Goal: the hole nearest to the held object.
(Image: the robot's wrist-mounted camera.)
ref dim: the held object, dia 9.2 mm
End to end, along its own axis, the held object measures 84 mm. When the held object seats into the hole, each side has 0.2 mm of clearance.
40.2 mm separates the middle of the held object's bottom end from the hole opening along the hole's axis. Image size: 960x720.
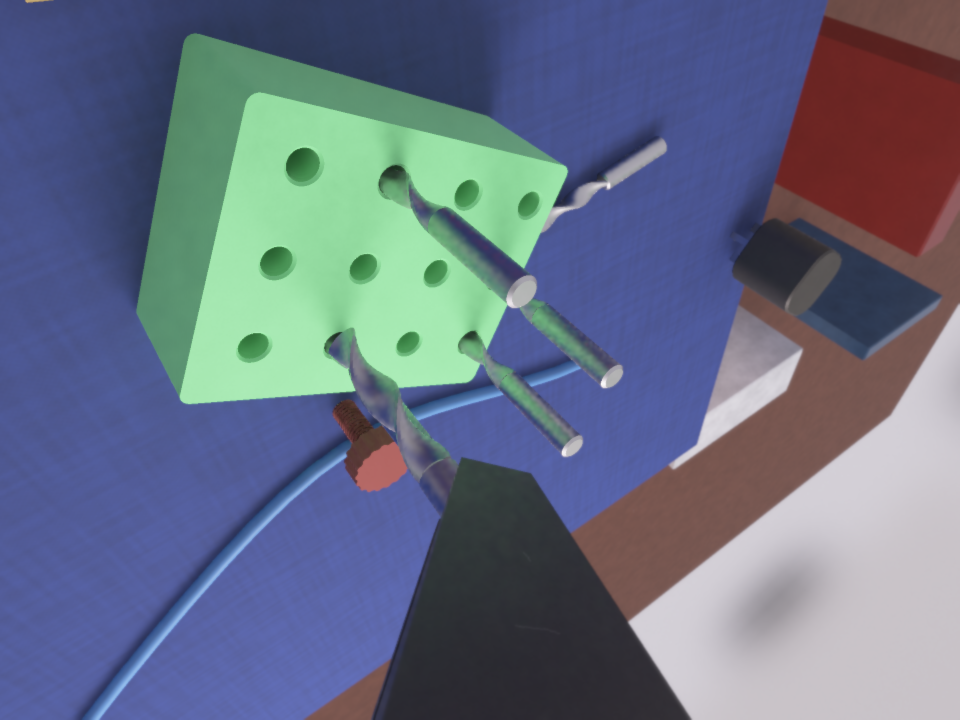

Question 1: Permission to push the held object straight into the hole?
Not yet. Shift the held object 1 mm to the far side. Then slide it straight in.
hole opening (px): (277, 263)
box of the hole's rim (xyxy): [261, 248, 293, 277]
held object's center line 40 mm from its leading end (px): (421, 451)
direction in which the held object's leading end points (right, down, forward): [-0.55, -0.61, 0.57]
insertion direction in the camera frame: [-0.57, -0.58, 0.58]
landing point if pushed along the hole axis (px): (277, 260)
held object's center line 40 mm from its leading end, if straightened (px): (425, 446)
